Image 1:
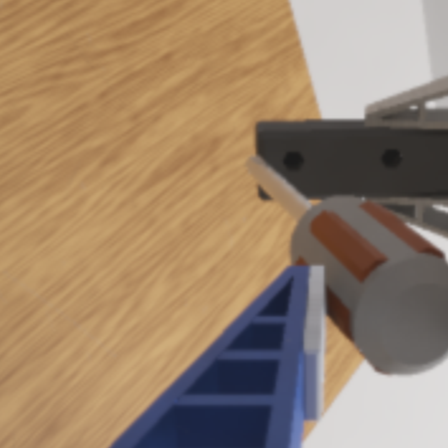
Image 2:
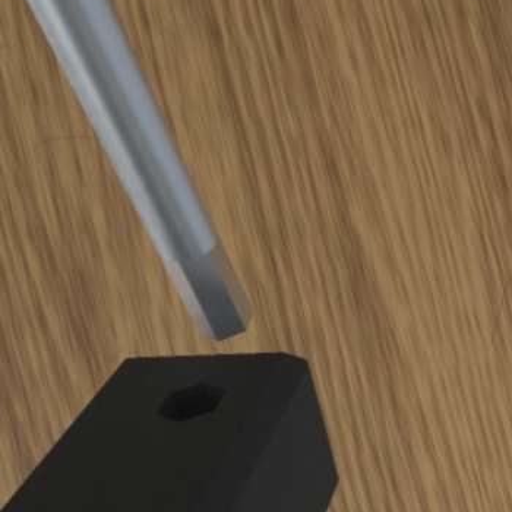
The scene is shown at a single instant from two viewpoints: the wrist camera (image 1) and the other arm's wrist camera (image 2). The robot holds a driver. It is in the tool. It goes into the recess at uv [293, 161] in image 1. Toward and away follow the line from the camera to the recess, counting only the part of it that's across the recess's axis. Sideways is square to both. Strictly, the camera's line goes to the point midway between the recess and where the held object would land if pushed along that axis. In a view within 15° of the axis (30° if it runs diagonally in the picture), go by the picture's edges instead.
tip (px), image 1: [253, 164]
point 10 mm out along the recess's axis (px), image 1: [296, 170]
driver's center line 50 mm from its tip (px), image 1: [312, 220]
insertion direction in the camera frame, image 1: [-0.12, -0.36, 0.92]
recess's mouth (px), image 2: [191, 401]
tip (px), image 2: [228, 325]
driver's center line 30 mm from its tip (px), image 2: [86, 32]
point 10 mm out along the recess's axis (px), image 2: [157, 302]
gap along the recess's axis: 1.4 mm
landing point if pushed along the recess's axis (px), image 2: [231, 337]
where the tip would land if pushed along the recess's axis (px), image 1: [253, 163]
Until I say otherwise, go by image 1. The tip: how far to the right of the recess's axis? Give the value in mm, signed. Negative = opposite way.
-9.9
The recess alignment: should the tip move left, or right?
right
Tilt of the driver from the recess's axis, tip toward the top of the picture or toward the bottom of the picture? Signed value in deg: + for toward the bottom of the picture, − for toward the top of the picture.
-1
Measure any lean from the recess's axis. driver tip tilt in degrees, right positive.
-12
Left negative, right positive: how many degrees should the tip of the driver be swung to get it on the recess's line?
12°
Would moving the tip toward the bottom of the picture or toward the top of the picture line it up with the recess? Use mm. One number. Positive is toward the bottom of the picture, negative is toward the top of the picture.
-0.3
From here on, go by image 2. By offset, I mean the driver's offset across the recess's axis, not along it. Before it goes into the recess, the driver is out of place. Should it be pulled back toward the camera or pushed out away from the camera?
Pulled back
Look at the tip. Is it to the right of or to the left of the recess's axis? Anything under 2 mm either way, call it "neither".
right
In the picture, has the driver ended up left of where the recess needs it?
No
